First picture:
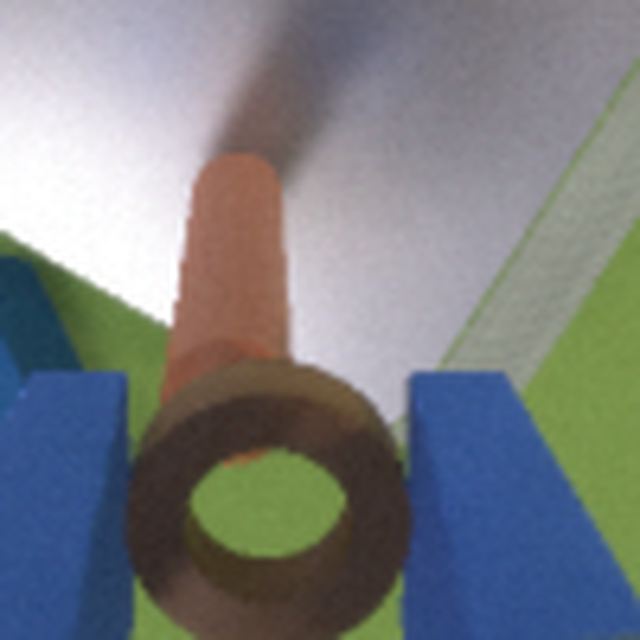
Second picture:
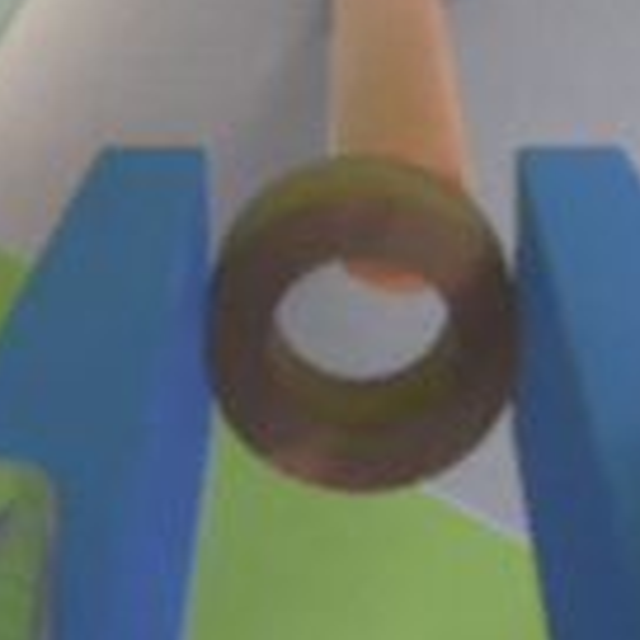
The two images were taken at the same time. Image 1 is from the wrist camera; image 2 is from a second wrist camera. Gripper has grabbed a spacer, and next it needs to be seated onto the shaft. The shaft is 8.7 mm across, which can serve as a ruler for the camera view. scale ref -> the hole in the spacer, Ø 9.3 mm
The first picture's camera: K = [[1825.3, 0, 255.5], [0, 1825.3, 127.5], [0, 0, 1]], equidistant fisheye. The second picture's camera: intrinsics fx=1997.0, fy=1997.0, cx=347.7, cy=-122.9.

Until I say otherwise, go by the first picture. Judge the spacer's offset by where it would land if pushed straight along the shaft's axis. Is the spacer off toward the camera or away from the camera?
away from the camera

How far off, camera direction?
1 mm too far from the camera.

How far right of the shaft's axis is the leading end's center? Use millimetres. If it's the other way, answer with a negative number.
2

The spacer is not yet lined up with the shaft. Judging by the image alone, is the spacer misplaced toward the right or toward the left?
Toward the right
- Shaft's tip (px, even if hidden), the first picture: (227, 412)
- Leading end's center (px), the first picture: (267, 485)
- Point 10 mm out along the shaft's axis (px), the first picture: (224, 470)
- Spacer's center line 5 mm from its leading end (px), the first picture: (268, 519)
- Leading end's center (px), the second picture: (361, 295)
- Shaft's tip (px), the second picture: (403, 236)
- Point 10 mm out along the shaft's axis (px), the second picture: (408, 305)
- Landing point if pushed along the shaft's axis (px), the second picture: (360, 223)
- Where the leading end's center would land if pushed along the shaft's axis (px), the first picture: (266, 423)
